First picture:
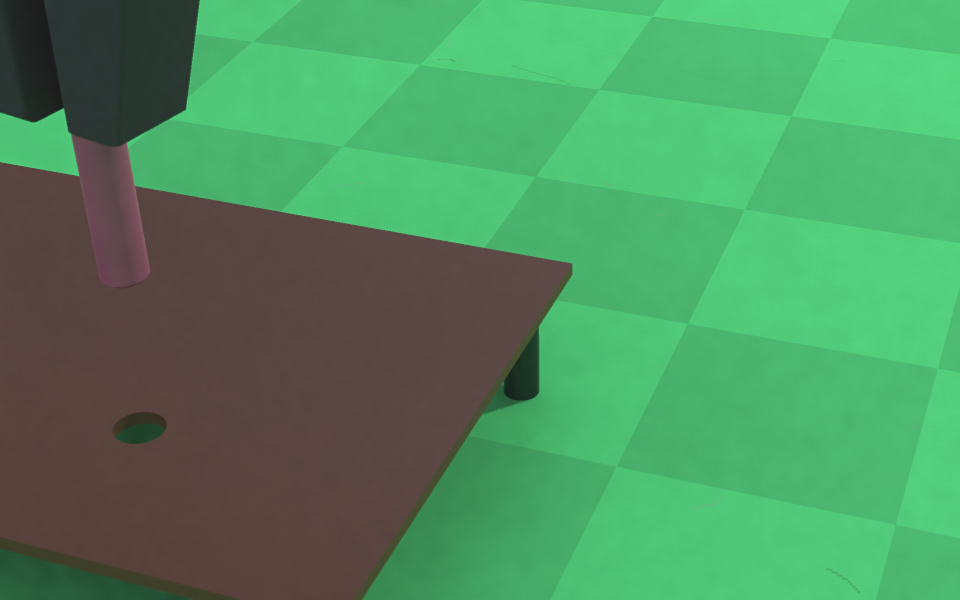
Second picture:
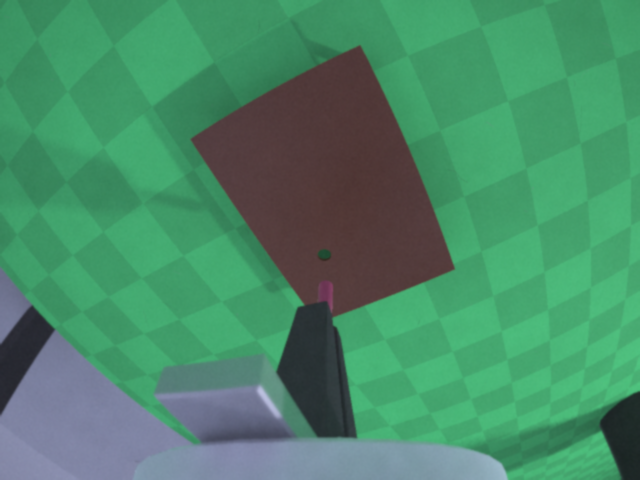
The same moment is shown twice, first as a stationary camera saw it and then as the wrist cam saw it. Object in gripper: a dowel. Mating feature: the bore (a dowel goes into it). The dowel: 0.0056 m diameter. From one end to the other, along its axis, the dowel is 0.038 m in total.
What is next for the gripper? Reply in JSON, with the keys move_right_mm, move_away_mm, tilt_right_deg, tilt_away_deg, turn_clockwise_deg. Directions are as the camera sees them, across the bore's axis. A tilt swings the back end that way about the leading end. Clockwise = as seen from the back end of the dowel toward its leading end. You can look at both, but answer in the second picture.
{"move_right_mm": -0.8, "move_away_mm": -0.7, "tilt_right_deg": 2, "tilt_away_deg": 0, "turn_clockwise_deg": 0}
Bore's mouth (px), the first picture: (139, 427)
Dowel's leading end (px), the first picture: (125, 278)
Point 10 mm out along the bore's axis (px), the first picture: (128, 357)
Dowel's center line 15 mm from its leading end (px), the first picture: (103, 158)
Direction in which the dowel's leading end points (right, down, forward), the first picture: [0.05, 0.84, 0.54]
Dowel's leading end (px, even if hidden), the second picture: (325, 285)
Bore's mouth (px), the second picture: (324, 255)
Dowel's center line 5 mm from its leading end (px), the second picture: (325, 293)
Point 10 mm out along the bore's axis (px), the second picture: (324, 268)
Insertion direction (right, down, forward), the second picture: [0.02, -0.52, 0.86]
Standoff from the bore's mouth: 20.6 mm
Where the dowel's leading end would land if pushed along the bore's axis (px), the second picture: (326, 256)
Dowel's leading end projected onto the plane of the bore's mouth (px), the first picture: (148, 427)

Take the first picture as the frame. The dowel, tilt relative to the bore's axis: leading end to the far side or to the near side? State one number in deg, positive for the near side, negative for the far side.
0

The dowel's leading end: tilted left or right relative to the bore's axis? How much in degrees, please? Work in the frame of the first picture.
Right, 2°

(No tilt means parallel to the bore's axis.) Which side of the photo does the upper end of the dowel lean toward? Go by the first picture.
The left.
